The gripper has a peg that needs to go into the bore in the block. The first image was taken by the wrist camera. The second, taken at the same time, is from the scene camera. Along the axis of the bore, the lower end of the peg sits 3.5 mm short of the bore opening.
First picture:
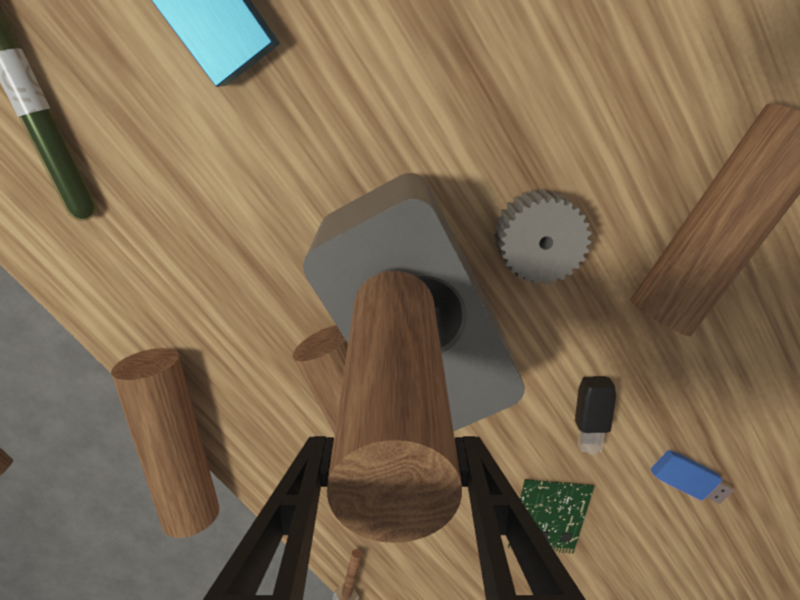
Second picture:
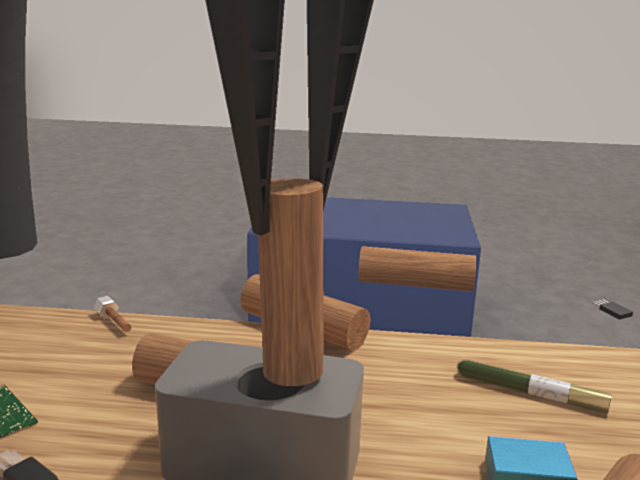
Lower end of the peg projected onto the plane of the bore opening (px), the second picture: [293, 376]
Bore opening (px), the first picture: [421, 318]
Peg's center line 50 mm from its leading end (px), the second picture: [291, 281]
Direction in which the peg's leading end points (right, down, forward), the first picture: [0.00, -0.43, 0.90]
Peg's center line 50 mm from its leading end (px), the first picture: [394, 377]
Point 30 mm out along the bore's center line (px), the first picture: [425, 353]
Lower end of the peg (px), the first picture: [394, 307]
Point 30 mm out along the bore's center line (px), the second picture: [270, 328]
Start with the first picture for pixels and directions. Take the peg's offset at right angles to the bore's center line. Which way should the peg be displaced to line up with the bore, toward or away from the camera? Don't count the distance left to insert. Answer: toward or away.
away
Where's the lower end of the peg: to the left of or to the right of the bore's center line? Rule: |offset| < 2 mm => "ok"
Left
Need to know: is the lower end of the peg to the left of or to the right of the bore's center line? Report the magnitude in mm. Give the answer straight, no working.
Left, 11 mm
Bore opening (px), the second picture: [270, 380]
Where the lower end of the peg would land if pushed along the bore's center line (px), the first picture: [394, 304]
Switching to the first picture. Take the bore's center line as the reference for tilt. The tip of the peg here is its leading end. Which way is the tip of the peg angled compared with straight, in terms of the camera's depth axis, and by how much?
Toward the camera, 2.2°
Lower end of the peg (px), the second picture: [293, 370]
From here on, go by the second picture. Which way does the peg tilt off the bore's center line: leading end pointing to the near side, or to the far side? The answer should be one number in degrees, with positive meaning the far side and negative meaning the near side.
-1.5
